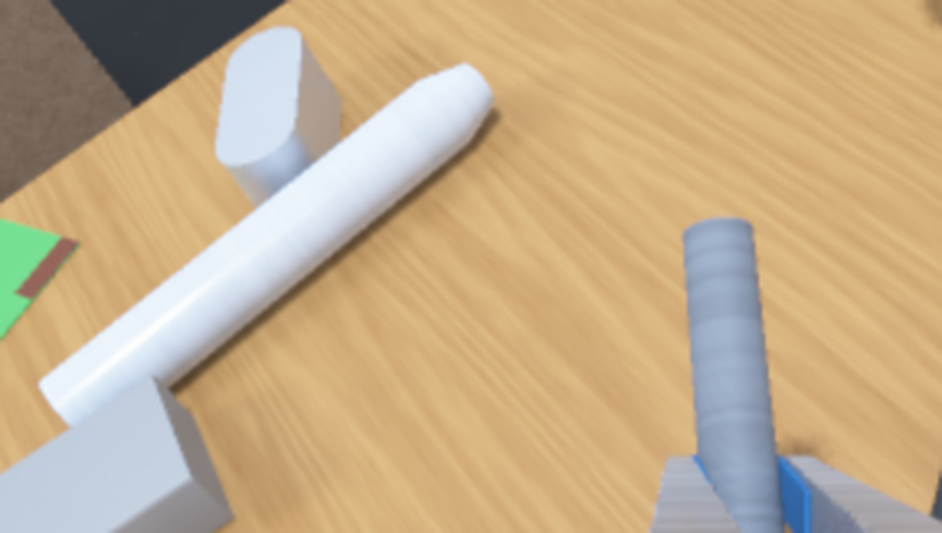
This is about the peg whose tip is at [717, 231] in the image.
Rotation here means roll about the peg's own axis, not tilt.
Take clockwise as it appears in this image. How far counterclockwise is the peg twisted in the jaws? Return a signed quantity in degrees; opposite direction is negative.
+17
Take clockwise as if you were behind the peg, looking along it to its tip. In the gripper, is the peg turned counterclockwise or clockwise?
Counterclockwise
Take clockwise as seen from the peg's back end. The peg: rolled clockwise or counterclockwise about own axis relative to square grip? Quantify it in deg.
Counterclockwise, 17 degrees
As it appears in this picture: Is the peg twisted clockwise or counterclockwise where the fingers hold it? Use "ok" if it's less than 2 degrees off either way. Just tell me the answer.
Counterclockwise
